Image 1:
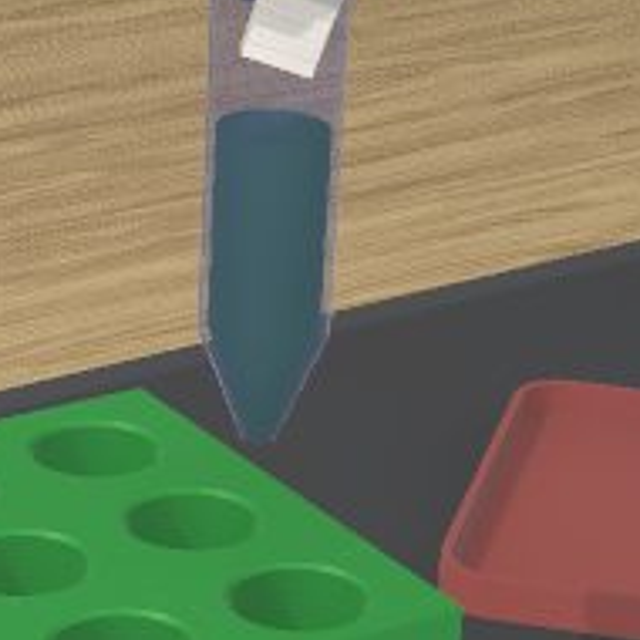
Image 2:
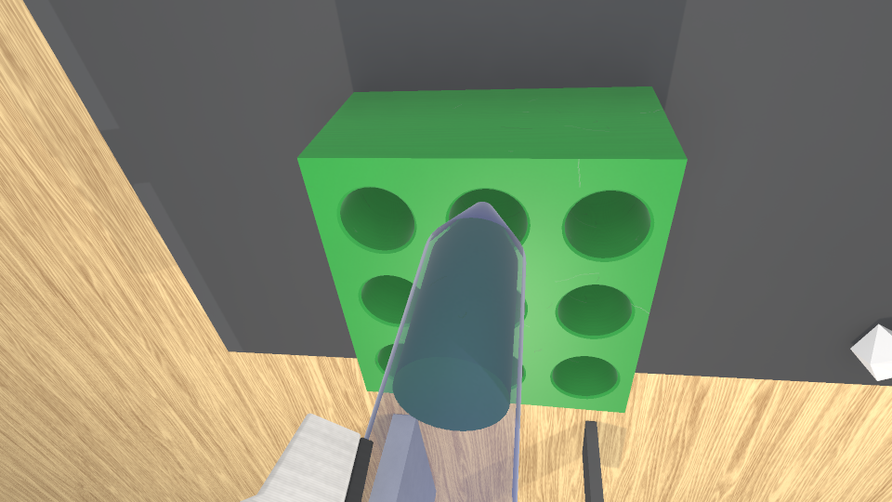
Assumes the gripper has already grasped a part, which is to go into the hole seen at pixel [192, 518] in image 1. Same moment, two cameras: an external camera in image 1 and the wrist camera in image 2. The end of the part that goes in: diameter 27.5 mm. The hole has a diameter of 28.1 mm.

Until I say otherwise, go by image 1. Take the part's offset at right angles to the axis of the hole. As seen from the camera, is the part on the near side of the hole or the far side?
far

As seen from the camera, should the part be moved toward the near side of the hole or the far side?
near

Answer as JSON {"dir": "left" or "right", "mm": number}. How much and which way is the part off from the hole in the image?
{"dir": "right", "mm": 13}

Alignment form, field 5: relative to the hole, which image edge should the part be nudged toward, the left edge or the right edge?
Left edge

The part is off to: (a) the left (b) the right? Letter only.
b
